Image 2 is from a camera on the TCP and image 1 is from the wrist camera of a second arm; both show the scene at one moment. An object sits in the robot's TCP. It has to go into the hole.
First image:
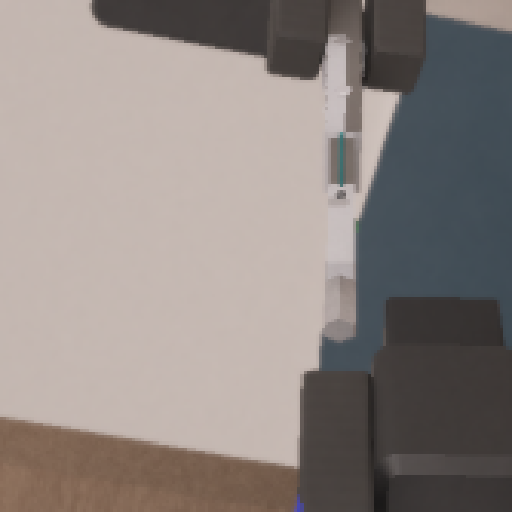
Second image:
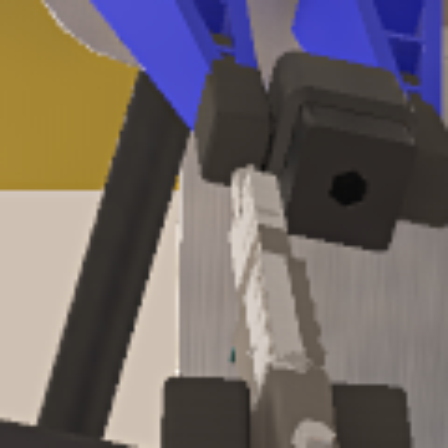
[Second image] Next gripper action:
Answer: Tilt the object's tail end 3 degrees toward the viewer, pivoting on its tip. Move the object 9.5 mm to the right and 4.1 mm away from the viewer. Then slide it straight in.
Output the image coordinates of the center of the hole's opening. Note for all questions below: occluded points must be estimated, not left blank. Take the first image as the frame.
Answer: x=439, y=341
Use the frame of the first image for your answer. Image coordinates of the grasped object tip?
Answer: x=339, y=330
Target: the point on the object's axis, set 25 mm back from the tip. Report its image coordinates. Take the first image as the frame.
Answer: x=342, y=174
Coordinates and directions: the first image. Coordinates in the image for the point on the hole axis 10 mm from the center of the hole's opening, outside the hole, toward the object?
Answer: x=434, y=279
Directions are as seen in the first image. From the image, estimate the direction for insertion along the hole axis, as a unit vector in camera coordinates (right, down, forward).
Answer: [-0.02, 0.64, -0.77]
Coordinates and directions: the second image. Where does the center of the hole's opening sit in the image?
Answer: x=349, y=189
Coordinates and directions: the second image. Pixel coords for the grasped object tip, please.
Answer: x=248, y=180
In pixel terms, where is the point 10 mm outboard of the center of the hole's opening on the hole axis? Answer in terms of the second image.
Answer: x=361, y=224
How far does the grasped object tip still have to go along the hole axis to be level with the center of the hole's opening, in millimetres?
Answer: 0.3 mm
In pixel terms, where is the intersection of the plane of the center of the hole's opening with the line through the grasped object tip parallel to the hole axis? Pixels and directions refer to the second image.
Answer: x=248, y=179
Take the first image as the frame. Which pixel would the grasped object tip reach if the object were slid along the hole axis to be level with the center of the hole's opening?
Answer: x=339, y=332
